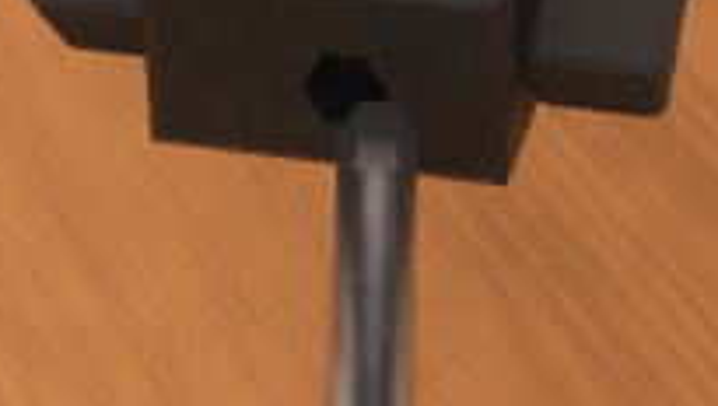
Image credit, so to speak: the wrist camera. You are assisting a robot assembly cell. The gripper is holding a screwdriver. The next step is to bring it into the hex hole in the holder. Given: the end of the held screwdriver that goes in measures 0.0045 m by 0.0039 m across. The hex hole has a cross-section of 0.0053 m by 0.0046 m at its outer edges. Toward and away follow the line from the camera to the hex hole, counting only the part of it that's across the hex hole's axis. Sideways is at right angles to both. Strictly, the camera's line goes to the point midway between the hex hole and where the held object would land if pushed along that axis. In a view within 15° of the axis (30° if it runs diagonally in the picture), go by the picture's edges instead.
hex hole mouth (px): (344, 90)
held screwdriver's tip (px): (377, 131)
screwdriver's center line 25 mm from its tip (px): (371, 329)
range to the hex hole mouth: 15.1 cm
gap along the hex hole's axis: 4 mm
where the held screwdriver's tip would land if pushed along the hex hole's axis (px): (395, 93)
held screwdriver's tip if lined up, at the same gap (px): (326, 128)

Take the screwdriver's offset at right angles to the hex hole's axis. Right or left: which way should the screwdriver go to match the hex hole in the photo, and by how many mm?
Left, 3 mm

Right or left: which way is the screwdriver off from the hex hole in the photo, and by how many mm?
Right, 3 mm

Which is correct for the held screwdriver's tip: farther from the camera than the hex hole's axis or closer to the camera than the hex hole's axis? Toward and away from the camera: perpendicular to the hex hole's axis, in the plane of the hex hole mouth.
closer

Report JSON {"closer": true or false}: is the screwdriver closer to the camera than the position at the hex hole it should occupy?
{"closer": true}

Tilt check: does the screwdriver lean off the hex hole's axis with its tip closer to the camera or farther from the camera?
farther

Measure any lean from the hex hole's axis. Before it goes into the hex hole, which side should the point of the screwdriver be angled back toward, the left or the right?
It should be angled back toward the right.

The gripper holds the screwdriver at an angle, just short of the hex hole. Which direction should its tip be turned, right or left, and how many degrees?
Right, 9 degrees

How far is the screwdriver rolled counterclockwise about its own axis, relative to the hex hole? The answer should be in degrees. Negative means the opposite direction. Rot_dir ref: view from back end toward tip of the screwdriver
-1

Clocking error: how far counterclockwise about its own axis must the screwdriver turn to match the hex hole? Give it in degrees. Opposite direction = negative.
1
